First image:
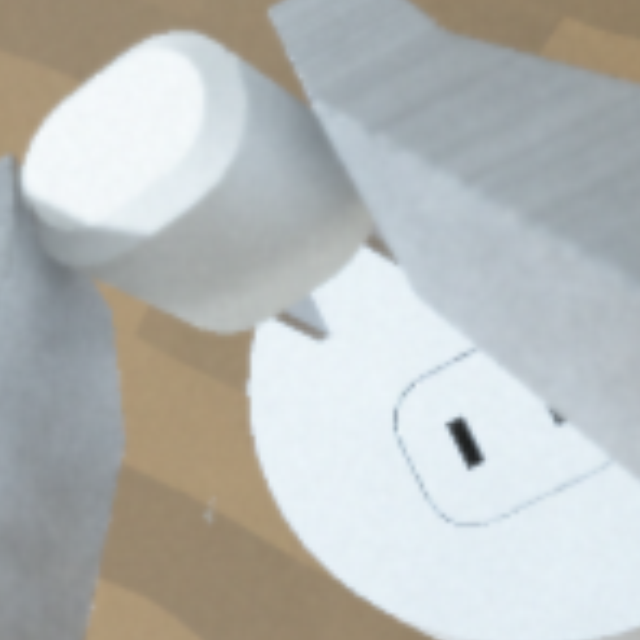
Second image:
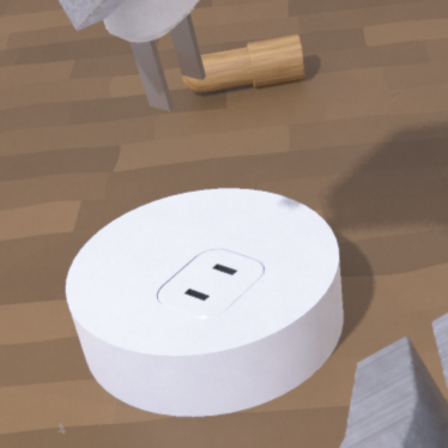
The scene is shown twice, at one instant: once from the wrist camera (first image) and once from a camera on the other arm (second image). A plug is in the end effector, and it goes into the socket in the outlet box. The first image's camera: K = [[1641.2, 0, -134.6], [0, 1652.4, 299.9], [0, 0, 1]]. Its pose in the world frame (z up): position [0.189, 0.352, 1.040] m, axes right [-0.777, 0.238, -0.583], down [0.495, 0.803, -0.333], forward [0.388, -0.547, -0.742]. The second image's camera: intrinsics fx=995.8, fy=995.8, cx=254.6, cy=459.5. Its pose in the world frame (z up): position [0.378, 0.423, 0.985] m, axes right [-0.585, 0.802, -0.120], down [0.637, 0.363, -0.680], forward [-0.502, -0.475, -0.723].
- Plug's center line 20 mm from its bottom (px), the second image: (156, 12)
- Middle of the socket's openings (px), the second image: (211, 281)
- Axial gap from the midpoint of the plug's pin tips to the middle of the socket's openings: 55.4 mm
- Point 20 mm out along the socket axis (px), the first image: (462, 375)
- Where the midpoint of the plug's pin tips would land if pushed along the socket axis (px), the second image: (213, 282)
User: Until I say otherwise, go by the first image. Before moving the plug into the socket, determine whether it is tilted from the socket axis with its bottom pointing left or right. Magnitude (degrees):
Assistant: Right, 7 deg
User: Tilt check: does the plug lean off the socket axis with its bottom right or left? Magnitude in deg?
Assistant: Right, 7 deg
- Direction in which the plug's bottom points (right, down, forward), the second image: [0.19, 0.59, 0.79]
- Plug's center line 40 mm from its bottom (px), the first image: (163, 169)
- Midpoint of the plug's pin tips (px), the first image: (364, 285)
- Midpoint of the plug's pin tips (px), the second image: (178, 92)
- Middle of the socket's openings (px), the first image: (508, 420)
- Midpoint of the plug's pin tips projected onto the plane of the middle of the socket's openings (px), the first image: (512, 426)
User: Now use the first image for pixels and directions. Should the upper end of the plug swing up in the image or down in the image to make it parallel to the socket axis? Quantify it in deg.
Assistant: Up, 3 deg
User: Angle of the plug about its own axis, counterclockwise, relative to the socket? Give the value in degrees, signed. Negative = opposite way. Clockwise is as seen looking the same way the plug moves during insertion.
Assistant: 0
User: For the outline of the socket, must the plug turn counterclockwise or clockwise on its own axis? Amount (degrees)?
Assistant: 0 deg
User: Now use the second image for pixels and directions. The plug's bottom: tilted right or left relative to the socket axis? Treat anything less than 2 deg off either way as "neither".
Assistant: Right
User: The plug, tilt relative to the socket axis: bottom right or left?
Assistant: Right
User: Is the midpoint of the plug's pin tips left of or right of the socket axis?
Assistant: Right
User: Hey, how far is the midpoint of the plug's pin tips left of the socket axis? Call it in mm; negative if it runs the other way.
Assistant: -0.7
